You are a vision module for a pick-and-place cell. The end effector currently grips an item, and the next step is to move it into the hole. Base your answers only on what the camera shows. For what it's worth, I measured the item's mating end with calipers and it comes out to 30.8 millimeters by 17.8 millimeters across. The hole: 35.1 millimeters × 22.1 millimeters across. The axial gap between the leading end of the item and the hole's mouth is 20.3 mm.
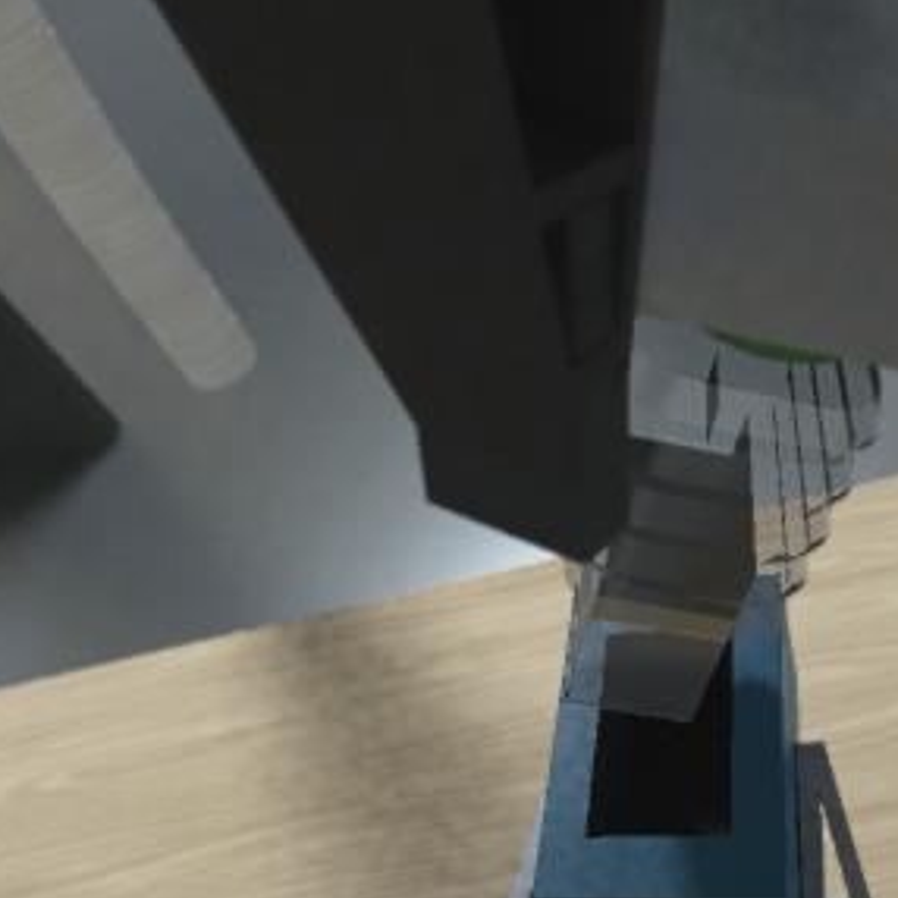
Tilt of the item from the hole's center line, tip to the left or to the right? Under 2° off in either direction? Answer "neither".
Left
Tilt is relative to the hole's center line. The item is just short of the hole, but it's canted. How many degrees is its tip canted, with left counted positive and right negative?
+24°
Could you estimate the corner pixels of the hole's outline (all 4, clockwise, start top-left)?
(607, 634), (733, 628), (731, 836), (584, 837)
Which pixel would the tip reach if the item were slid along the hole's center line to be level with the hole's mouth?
(657, 694)
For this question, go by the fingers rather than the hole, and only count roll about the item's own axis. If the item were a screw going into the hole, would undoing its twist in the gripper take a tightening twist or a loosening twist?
It would take a tightening twist of 29 degrees.
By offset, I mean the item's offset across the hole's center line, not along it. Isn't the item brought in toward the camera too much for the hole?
No
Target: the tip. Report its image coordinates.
(632, 628)
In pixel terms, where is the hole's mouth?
(663, 726)
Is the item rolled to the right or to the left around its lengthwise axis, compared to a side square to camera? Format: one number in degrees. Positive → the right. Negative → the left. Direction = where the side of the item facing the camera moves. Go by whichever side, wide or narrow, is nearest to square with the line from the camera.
12
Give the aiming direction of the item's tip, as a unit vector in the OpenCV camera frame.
[-0.23, 0.74, 0.63]
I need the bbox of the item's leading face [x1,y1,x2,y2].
[566, 546, 688, 721]
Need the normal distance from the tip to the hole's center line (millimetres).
6 mm
